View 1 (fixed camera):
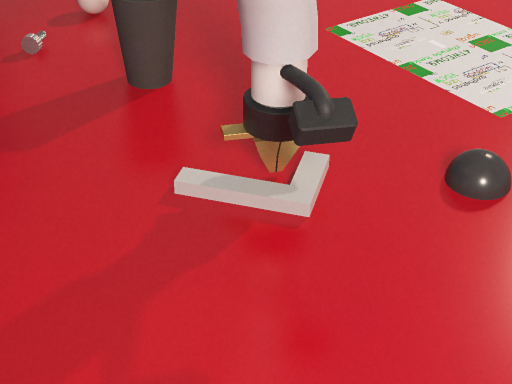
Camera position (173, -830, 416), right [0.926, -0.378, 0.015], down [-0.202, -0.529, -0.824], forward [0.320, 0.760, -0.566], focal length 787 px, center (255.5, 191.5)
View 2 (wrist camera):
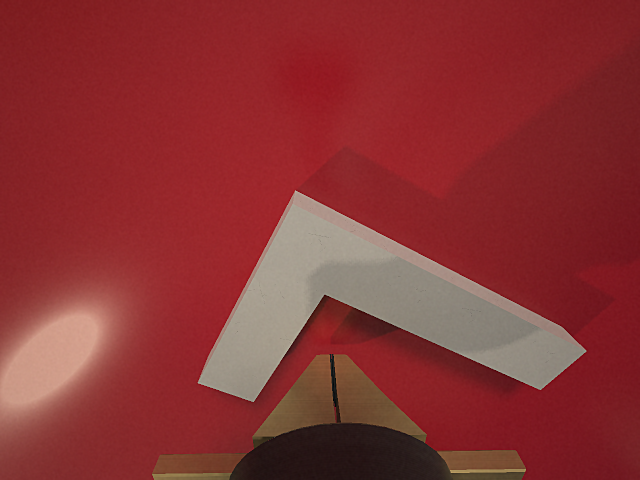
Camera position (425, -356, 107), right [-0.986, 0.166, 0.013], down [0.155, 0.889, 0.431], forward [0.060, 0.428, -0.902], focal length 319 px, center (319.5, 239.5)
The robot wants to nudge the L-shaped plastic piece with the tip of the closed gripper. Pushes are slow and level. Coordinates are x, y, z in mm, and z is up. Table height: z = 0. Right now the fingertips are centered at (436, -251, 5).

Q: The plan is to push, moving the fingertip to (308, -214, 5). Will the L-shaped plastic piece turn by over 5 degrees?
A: No.
